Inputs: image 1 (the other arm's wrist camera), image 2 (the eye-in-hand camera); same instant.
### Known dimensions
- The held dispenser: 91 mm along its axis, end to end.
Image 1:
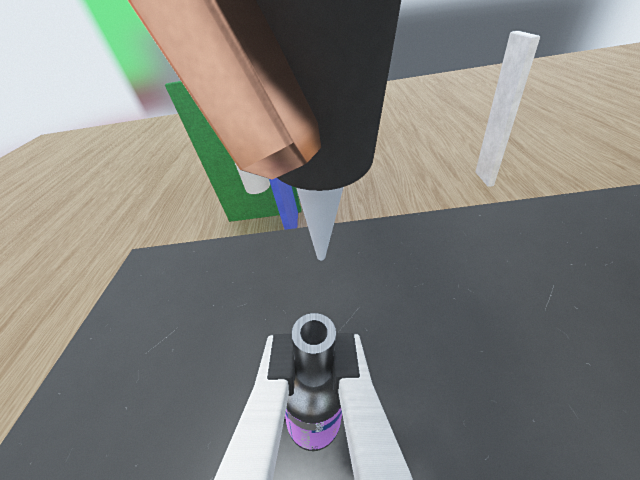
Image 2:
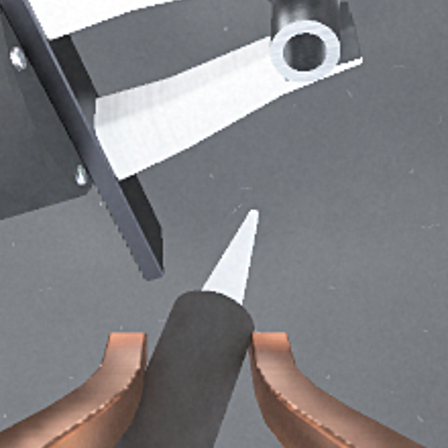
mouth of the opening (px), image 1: [313, 332]
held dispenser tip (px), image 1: [321, 256]
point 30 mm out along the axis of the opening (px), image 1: [314, 274]
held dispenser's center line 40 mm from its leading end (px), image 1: [317, 40]
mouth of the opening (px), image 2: [304, 52]
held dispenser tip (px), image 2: [254, 213]
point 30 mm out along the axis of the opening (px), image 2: [304, 139]
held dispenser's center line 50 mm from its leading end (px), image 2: [171, 428]
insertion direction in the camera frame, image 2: [0.08, -0.78, 0.62]
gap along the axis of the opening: 46.9 mm
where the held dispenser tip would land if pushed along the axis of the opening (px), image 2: [262, 68]
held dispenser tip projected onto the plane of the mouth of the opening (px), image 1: [318, 360]
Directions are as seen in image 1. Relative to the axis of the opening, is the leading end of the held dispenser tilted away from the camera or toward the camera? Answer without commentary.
away
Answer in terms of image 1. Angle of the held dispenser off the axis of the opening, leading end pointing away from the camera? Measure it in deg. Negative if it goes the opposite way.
+13
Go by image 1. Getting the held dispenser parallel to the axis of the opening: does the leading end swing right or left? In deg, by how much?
left, 2°
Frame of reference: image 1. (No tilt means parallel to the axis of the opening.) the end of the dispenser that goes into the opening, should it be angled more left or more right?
left
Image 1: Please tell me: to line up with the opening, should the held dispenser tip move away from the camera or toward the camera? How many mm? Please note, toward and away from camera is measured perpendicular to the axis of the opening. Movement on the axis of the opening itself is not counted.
away, 9.9 mm
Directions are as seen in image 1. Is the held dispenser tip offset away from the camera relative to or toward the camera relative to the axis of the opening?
toward
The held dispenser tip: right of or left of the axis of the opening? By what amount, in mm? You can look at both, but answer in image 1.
right, 1.7 mm
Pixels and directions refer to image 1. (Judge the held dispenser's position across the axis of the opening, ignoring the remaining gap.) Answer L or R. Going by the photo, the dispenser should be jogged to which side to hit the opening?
L
